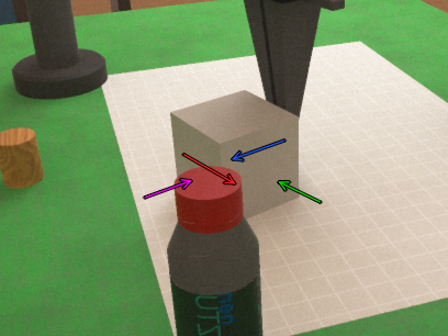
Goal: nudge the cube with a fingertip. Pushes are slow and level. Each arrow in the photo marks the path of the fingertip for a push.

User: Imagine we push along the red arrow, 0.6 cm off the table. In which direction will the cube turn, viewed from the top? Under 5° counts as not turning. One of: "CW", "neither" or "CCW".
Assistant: neither
